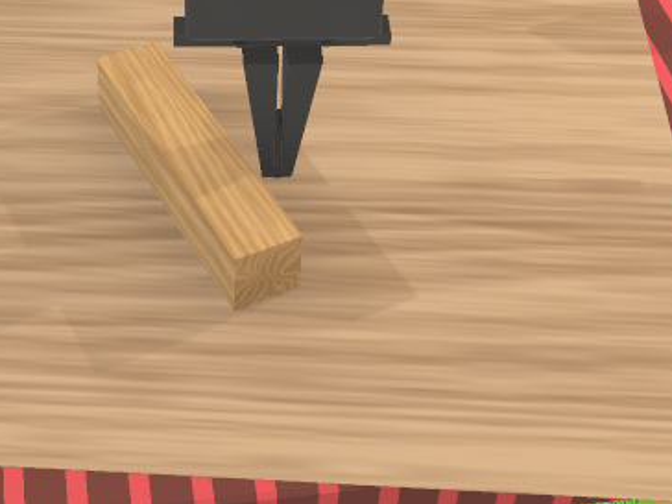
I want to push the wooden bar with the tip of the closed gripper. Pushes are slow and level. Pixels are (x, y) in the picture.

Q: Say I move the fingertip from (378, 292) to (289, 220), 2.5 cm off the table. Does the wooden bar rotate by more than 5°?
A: No.
